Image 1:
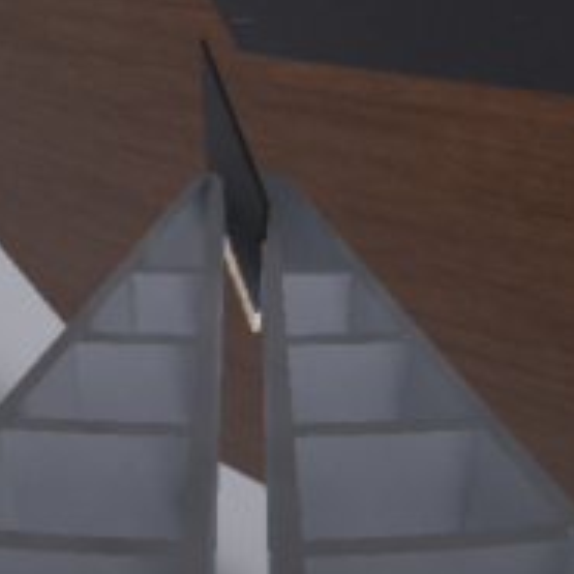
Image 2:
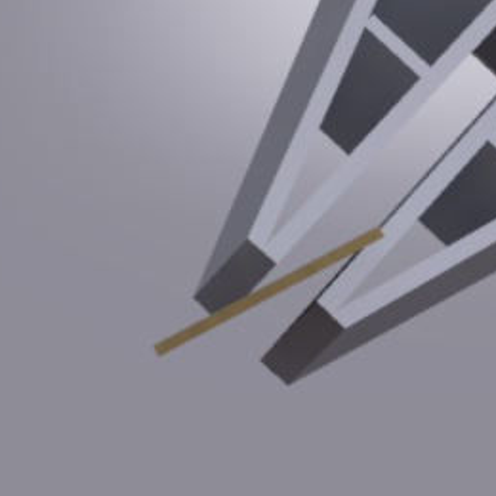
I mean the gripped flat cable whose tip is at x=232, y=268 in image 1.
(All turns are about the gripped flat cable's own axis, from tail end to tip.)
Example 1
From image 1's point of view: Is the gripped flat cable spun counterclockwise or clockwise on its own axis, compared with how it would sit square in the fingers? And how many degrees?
Counterclockwise, 19 degrees
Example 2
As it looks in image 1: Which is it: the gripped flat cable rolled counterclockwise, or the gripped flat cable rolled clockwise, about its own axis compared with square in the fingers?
Counterclockwise
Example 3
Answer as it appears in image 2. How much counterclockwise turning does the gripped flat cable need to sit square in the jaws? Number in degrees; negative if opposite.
19
